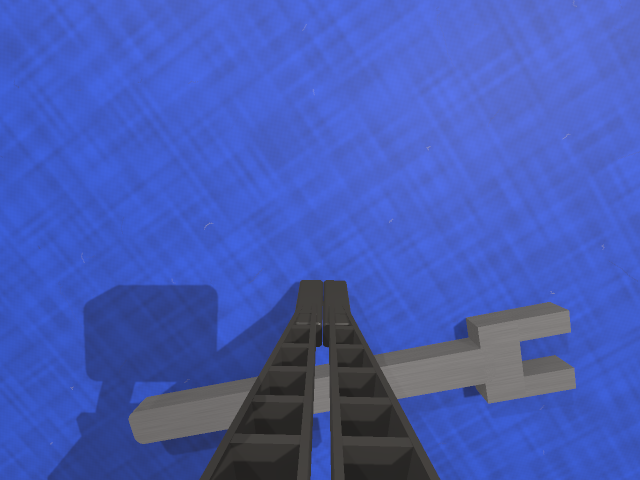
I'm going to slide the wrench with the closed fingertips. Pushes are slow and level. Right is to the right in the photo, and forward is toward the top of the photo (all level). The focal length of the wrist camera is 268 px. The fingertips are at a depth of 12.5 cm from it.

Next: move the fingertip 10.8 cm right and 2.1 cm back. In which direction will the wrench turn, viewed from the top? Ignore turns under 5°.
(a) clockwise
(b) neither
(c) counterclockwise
a
